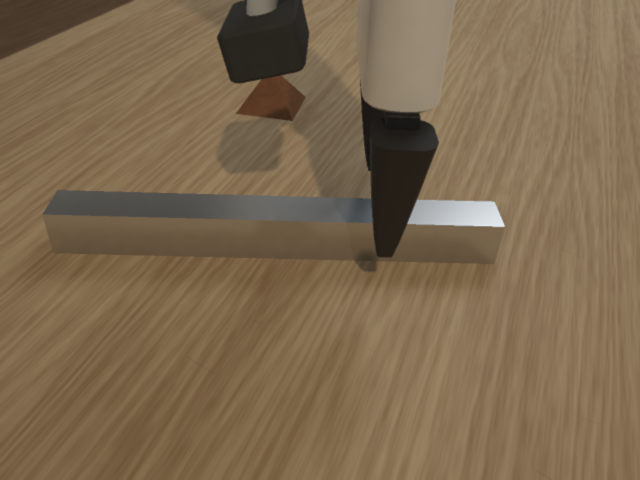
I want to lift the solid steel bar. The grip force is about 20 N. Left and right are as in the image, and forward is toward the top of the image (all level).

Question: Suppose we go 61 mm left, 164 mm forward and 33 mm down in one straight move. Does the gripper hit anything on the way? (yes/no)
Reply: yes
